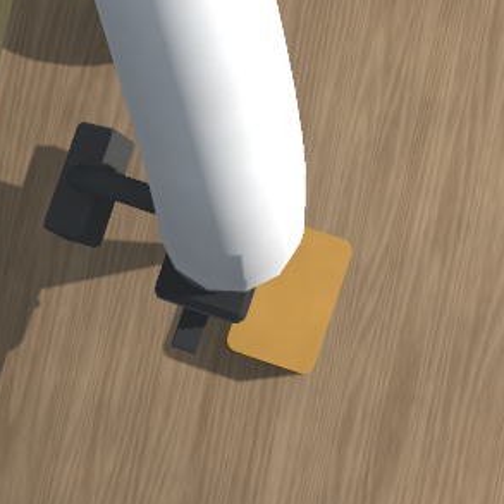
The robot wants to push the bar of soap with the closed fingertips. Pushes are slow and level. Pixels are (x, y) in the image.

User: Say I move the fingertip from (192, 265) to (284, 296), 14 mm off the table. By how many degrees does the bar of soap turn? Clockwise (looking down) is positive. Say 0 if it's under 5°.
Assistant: 0
